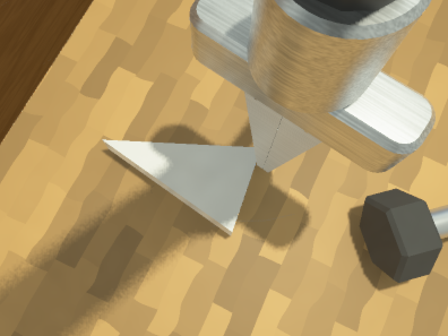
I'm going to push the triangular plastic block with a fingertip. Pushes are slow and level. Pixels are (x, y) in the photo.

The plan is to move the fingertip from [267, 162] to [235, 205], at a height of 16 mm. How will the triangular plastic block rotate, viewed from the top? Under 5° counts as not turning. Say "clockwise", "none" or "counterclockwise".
clockwise
